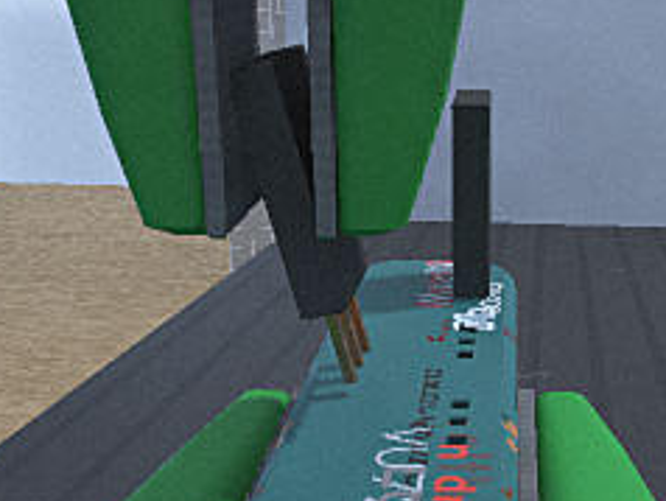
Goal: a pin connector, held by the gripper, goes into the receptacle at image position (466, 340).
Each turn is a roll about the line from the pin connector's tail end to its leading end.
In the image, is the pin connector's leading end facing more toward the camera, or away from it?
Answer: away
